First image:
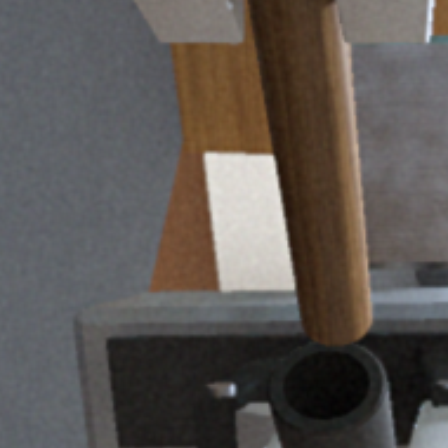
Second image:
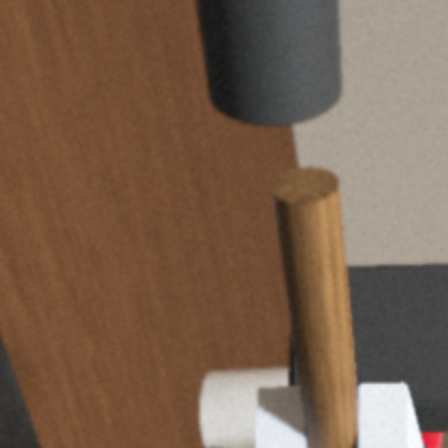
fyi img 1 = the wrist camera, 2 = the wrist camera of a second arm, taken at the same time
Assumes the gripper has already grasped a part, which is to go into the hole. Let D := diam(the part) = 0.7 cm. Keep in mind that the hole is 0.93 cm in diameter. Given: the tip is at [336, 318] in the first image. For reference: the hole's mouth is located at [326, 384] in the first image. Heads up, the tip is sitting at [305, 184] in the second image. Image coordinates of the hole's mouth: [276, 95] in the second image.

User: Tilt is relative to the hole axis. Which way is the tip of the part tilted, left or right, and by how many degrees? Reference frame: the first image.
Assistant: Left, 2 degrees
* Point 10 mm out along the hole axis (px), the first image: [313, 320]
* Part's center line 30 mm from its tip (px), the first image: [301, 39]
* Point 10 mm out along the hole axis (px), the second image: [284, 183]
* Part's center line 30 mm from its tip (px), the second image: [328, 392]
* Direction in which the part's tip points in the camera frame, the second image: [-0.04, -0.74, -0.68]
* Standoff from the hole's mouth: 10.0 mm
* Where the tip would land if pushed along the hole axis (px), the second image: [299, 96]
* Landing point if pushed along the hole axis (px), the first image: [347, 382]
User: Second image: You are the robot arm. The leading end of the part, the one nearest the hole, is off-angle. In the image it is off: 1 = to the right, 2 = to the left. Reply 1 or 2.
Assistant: 2
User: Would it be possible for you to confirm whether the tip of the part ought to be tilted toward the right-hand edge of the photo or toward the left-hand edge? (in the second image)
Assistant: It ought to be tilted toward the right-hand edge.
